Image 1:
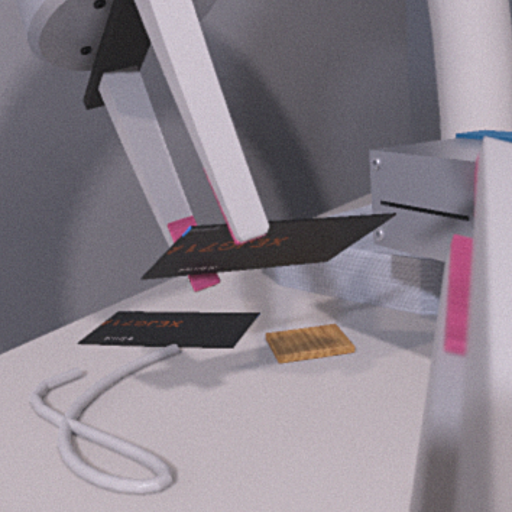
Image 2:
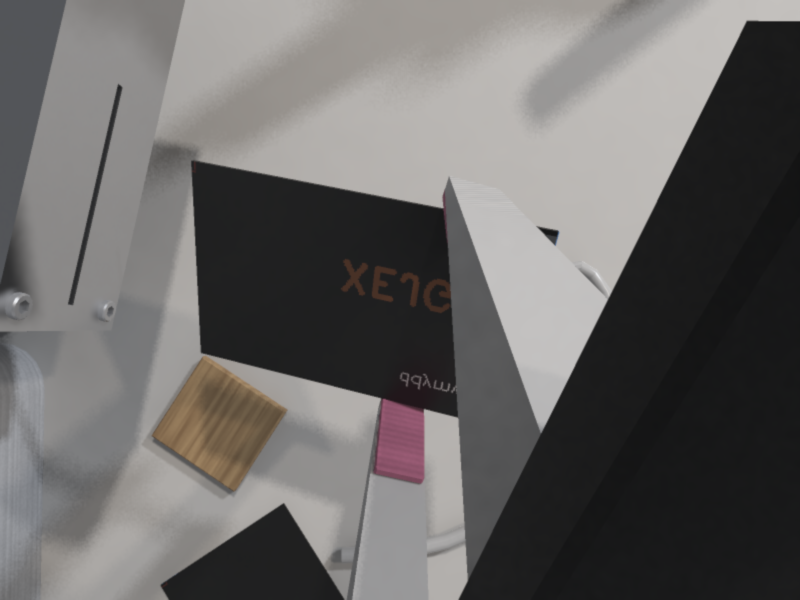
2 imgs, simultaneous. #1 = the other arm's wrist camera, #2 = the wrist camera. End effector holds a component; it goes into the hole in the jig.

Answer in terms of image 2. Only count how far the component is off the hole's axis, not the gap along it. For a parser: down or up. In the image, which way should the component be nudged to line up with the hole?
up

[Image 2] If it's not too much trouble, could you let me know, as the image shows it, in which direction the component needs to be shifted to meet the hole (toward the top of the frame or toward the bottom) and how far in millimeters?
Toward the top of the frame, 12.4 mm

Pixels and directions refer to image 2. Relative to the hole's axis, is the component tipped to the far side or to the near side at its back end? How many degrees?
Near side, 6 degrees

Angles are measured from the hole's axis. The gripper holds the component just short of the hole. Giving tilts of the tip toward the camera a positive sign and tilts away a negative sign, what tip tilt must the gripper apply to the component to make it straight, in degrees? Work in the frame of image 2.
+6°

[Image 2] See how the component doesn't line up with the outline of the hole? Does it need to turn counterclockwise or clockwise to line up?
clockwise

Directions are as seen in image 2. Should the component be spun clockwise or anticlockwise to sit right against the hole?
clockwise

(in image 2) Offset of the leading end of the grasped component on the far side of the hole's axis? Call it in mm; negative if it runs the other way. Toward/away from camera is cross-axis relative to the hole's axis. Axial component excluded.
8.6

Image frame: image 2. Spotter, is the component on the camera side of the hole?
No

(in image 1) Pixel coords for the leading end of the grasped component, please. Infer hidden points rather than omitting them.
[359, 238]

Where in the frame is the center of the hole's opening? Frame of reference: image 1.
[422, 210]

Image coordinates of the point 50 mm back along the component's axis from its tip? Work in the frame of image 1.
[252, 247]

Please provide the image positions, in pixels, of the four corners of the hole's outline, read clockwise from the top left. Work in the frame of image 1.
[380, 200], [468, 216], [468, 221], [381, 205]

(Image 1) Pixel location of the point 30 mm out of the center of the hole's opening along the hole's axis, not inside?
[364, 222]

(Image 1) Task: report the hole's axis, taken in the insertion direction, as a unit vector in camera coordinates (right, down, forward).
[0.73, -0.14, 0.67]

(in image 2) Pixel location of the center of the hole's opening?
[95, 194]

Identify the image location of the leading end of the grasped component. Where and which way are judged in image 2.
[196, 264]

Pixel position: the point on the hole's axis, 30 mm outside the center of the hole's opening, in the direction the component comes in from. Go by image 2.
[214, 217]

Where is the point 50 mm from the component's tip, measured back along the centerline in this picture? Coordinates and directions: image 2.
[382, 306]

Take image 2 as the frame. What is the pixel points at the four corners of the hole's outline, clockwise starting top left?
[117, 84], [122, 88], [73, 304], [67, 303]

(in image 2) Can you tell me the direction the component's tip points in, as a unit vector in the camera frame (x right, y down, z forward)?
[-0.97, -0.21, 0.15]

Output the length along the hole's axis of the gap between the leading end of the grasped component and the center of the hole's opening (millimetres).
24.1 mm

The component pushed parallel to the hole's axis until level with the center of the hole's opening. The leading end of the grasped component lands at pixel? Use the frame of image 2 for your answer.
[107, 246]

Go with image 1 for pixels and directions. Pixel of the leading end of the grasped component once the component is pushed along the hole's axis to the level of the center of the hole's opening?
[404, 228]
